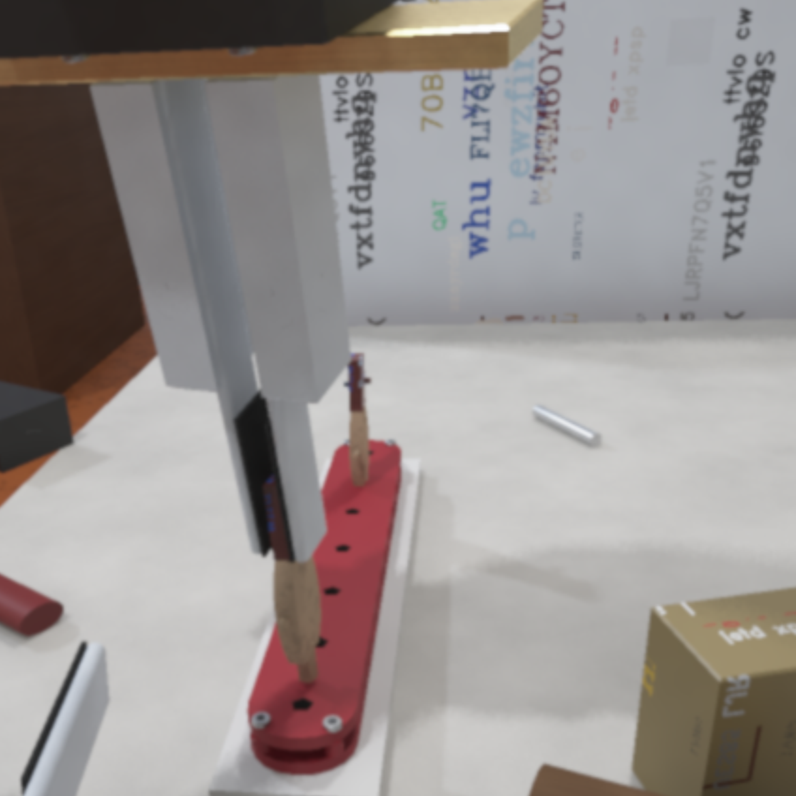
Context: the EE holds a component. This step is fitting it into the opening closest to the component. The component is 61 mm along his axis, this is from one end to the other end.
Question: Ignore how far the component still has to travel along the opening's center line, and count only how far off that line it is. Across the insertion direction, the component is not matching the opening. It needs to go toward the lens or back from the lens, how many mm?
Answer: Toward the lens, 10.2 mm.
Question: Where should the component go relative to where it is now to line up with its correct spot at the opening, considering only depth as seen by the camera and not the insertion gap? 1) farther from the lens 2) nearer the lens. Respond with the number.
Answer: 2
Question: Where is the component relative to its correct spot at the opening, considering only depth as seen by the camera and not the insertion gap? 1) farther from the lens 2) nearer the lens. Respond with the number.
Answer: 1
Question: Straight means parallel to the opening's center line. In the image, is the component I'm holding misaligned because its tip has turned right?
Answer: Yes
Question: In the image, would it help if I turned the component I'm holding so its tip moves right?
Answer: No
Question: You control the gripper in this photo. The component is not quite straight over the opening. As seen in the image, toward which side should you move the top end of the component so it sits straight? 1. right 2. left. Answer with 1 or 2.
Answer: 1
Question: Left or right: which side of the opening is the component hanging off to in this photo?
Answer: right
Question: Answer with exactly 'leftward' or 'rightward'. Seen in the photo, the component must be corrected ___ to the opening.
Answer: leftward
